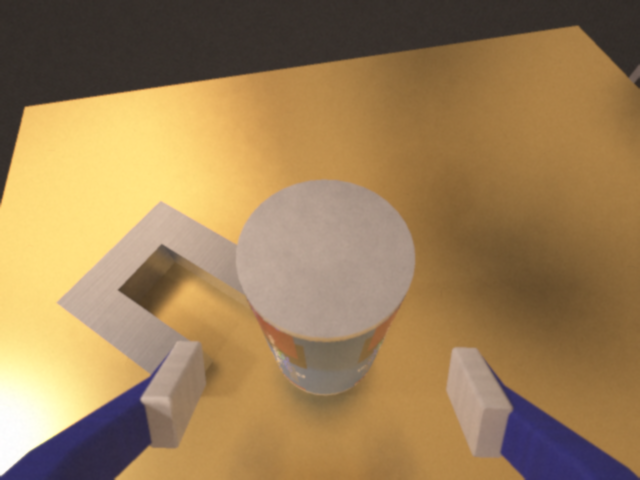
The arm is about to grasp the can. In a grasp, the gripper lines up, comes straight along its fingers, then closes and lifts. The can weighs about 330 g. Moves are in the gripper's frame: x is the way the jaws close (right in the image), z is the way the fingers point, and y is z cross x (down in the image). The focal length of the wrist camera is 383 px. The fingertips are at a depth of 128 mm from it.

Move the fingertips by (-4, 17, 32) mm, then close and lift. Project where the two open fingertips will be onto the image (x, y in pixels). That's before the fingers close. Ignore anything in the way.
(222, 348) and (413, 352)

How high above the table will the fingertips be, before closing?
80 mm

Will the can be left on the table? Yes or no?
Yes

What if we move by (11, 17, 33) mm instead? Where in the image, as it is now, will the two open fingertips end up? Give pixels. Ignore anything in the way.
(257, 347) and (447, 351)

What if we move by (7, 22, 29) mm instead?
(246, 363) and (440, 368)

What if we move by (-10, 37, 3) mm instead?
(188, 439) and (406, 445)

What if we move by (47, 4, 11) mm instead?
(342, 356) and (569, 362)

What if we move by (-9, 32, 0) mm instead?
(187, 436) and (411, 442)

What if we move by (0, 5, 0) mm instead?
(205, 375) and (447, 381)

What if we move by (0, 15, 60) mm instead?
(244, 311) and (409, 315)
